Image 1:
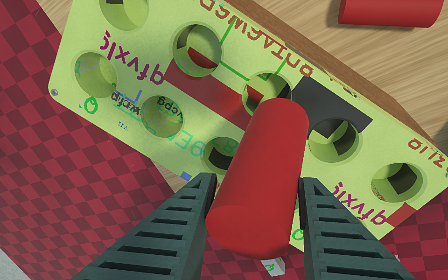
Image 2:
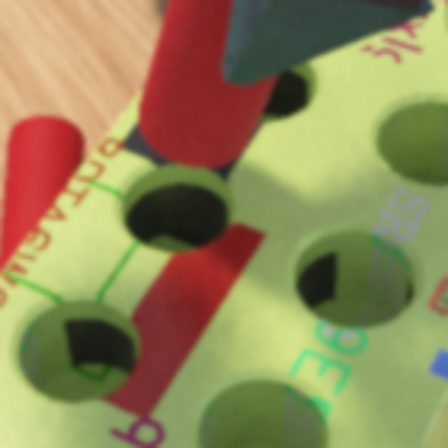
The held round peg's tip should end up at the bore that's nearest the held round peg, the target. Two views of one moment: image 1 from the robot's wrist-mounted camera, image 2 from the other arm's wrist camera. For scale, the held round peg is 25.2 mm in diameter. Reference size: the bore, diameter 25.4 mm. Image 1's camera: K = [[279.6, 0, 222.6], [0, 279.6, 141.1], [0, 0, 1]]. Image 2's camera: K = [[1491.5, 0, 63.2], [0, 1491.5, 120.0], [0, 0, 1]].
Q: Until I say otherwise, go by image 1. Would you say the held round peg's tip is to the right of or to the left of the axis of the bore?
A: right
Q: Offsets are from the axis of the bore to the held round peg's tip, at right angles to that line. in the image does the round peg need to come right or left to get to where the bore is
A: left
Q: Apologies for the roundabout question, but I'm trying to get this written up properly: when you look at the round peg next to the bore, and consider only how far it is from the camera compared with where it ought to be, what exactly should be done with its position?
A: Move it closer to the camera
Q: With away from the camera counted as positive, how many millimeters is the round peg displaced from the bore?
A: 5.5 mm
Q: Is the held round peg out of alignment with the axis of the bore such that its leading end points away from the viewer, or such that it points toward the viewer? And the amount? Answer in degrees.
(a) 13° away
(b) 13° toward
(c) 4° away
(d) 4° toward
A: b
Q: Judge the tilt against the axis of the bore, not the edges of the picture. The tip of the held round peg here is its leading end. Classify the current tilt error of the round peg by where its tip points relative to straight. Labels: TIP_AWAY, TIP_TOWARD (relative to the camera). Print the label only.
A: TIP_TOWARD
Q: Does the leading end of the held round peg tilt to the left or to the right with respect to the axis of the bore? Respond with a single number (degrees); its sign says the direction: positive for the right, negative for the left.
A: 10
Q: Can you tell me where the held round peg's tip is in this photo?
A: (279, 122)
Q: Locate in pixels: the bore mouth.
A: (266, 98)
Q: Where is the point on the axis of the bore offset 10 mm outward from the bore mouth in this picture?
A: (266, 104)
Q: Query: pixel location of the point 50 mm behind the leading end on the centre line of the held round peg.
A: (253, 208)
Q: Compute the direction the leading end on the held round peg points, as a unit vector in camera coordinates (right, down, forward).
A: [0.32, -0.60, 0.74]
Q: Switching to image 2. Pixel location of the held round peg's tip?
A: (195, 118)
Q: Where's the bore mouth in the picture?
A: (177, 203)
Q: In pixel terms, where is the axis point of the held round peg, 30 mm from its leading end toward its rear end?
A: (225, 35)
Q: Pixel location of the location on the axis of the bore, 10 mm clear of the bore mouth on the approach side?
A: (174, 173)
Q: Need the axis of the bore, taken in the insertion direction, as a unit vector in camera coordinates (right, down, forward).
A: [0.11, 0.68, 0.73]
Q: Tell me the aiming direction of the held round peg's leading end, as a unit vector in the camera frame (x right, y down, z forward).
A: [-0.13, 0.55, 0.83]
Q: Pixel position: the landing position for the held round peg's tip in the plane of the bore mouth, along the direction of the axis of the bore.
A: (199, 178)
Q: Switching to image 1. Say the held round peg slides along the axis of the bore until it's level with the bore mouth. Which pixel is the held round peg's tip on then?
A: (279, 109)
